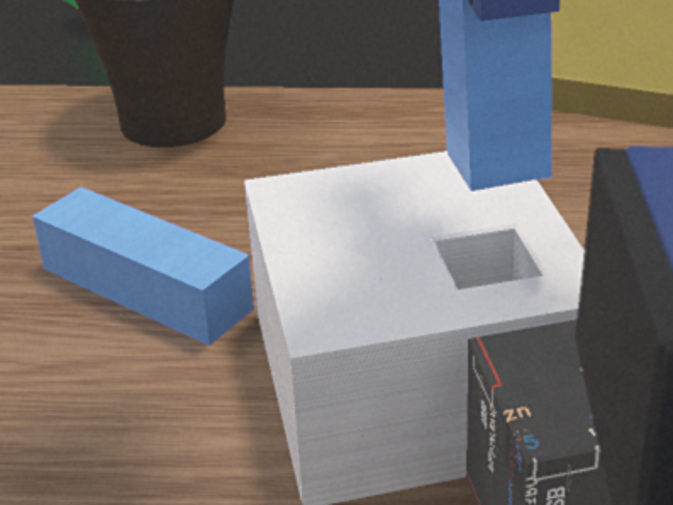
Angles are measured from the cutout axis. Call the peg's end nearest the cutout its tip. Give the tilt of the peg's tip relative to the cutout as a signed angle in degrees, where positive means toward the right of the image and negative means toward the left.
+3°
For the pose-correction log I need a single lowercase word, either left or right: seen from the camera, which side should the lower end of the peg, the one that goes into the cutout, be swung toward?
left
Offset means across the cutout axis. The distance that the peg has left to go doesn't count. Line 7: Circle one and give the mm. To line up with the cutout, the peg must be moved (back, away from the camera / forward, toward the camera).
Forward, toward the camera, 3.7 mm
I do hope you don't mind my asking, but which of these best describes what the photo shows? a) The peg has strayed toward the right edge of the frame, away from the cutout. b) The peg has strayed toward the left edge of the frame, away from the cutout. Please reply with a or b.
a
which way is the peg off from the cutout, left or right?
right
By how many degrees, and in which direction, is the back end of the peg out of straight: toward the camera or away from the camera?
3°, away from the camera
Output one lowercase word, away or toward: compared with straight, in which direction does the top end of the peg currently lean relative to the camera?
away
